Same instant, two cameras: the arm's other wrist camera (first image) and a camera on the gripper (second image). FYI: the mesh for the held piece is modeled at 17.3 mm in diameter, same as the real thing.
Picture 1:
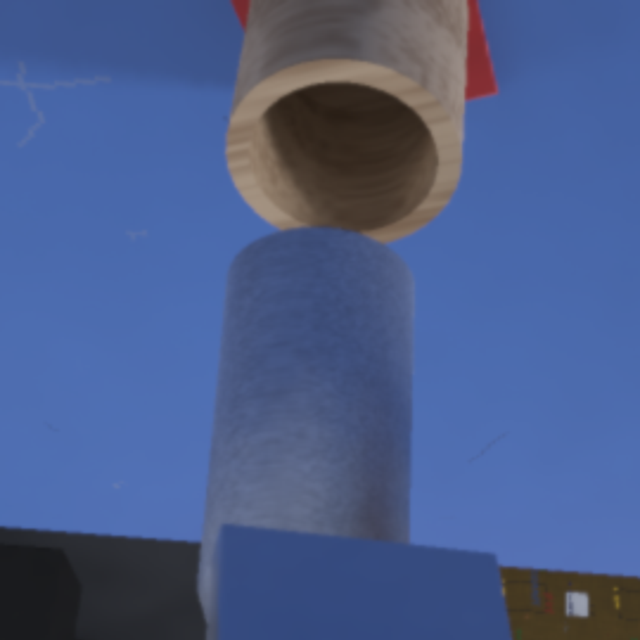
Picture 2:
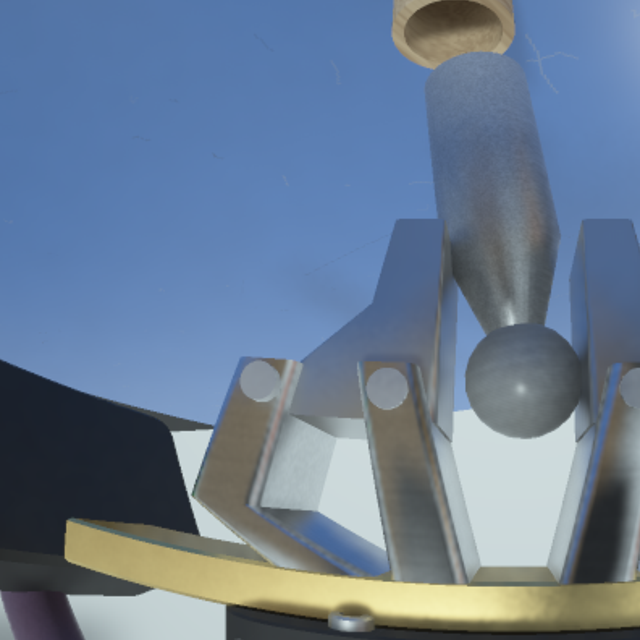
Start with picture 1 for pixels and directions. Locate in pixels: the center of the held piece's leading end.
(320, 284)
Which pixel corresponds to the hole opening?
(342, 163)
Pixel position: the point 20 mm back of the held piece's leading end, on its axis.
(309, 482)
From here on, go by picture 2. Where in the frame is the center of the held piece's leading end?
(475, 84)
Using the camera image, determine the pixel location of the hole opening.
(453, 33)
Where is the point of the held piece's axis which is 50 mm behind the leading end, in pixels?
(524, 382)
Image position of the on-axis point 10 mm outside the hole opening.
(454, 77)
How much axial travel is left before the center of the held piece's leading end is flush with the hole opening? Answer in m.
0.0117 m
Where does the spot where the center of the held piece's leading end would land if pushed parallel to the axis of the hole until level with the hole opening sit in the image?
(472, 33)
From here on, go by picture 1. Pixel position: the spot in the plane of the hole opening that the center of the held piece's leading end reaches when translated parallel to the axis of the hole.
(331, 189)
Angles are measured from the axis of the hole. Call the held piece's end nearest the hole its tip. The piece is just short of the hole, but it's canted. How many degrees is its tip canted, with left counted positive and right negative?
+3°
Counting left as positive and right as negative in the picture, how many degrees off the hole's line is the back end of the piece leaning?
-3°
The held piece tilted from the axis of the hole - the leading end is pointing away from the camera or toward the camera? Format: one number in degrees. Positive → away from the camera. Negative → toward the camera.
-5
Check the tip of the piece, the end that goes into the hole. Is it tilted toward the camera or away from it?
Toward the camera
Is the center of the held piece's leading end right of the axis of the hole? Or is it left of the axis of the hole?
Left
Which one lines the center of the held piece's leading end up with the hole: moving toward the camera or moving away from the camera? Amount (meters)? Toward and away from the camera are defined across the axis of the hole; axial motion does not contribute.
Toward, 0.0034 m
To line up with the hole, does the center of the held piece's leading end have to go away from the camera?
No
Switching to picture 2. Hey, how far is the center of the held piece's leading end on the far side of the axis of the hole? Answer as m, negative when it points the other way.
0.0001
